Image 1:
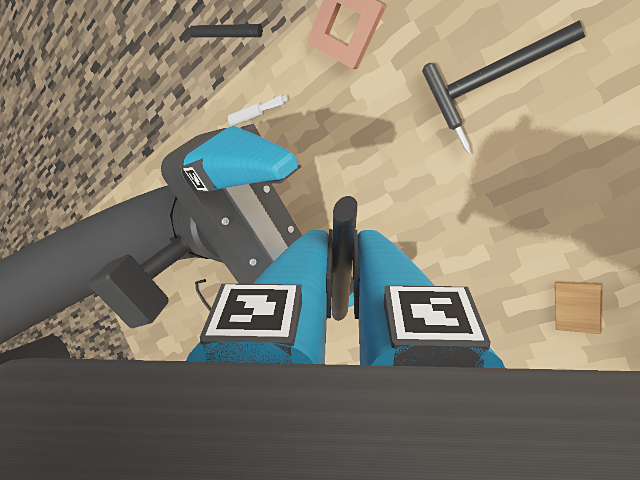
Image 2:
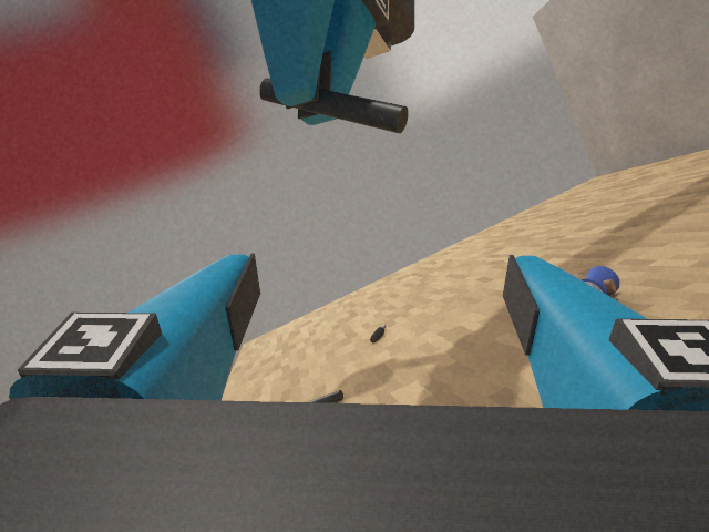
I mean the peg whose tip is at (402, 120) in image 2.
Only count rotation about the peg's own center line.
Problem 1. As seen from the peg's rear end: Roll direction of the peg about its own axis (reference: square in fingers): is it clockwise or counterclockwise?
clockwise
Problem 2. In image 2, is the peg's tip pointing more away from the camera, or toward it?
toward
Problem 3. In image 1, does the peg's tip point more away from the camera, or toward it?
away
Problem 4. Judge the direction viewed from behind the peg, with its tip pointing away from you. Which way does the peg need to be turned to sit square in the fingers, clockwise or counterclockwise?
counterclockwise
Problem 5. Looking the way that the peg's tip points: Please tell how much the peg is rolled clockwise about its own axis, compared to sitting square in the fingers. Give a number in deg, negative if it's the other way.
20
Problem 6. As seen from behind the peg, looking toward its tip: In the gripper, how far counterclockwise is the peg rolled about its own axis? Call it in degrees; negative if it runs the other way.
-20
